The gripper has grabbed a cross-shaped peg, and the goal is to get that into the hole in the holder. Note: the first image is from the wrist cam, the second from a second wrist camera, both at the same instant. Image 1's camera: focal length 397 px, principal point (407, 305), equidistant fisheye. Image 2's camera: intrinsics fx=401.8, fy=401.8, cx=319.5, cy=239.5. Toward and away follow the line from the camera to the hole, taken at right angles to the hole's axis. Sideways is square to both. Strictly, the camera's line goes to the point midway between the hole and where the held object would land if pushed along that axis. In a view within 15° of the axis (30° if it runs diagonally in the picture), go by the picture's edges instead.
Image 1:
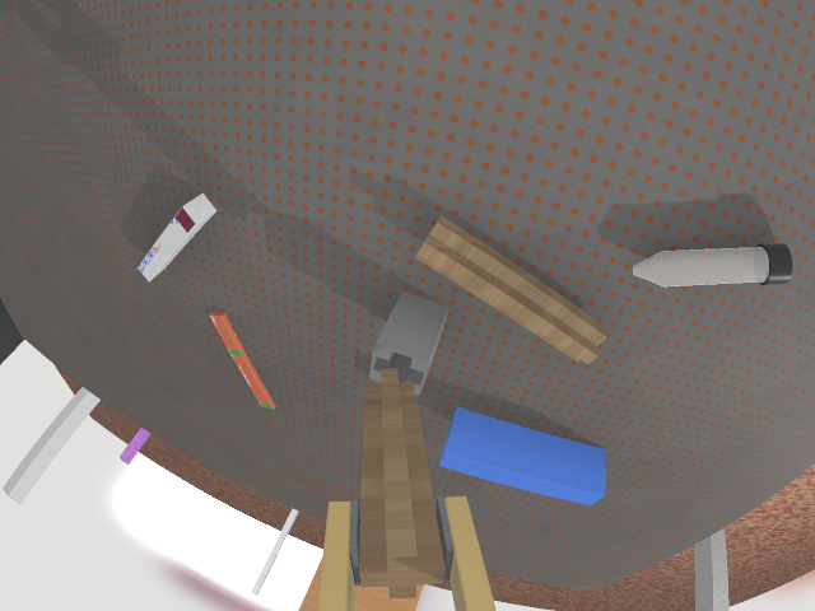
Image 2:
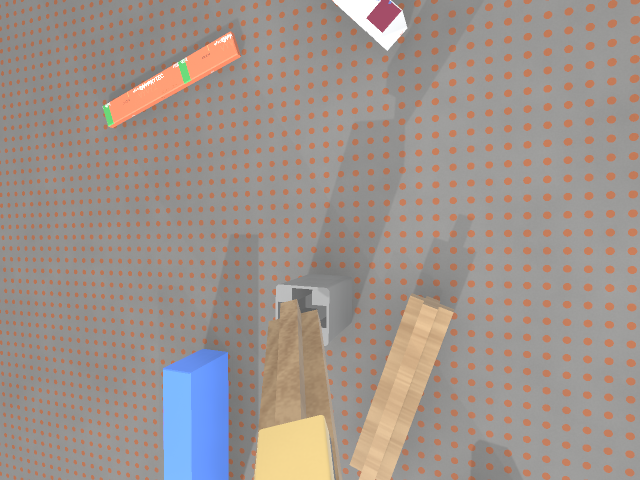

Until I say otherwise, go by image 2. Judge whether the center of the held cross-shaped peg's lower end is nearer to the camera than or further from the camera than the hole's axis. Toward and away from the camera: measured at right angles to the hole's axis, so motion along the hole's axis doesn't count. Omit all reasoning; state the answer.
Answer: Nearer
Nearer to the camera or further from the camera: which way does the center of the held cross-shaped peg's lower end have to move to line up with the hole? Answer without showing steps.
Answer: Further
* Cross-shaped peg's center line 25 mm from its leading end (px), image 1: (391, 418)
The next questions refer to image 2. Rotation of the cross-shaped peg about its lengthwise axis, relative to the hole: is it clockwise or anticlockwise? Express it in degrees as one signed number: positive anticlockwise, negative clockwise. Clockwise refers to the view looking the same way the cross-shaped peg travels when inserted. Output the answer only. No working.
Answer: 12
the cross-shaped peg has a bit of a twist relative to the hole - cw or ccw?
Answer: ccw
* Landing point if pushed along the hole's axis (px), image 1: (398, 368)
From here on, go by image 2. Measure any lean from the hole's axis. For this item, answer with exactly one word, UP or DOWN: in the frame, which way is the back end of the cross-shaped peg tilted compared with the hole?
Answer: DOWN
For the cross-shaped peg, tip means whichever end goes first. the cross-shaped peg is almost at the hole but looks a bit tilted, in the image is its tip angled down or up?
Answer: its tip is angled up.
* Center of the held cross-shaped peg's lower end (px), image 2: (295, 322)
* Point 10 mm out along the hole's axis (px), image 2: (294, 319)
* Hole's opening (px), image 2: (301, 314)
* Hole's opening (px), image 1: (397, 371)
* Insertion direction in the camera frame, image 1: [0.29, -0.60, 0.75]
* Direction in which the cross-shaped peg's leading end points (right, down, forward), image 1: [-0.07, -0.33, 0.94]
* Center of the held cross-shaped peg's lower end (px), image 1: (389, 389)
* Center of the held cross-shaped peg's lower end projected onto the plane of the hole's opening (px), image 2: (306, 315)
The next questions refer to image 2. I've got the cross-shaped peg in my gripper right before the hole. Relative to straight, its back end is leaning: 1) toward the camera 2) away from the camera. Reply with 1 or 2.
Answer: 1
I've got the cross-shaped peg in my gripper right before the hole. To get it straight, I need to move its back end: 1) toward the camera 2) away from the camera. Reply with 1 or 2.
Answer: 2
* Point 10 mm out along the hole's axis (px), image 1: (392, 384)
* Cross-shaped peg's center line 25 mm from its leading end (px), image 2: (295, 352)
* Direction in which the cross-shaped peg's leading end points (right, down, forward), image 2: [-0.07, -0.33, 0.94]
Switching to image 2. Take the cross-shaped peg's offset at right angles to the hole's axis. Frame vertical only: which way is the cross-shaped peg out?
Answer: Toward the bottom
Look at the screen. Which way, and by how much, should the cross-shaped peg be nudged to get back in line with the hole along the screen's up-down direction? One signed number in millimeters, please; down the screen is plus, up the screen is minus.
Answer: -2 mm
